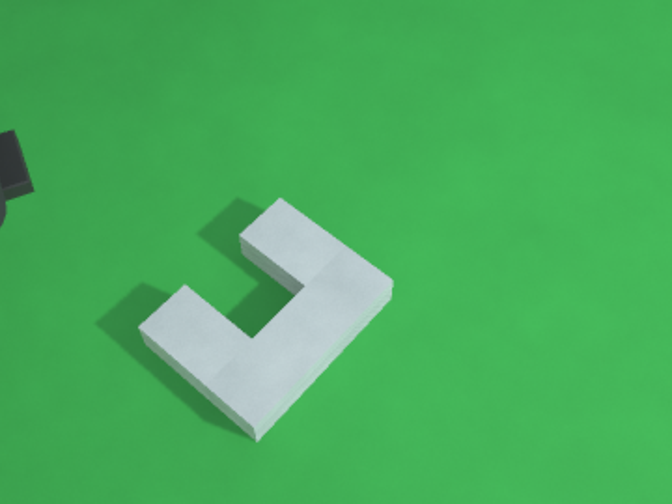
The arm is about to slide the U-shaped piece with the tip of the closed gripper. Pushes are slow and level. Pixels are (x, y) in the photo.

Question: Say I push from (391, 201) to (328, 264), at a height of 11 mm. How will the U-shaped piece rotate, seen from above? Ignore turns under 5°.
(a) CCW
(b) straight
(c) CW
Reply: b
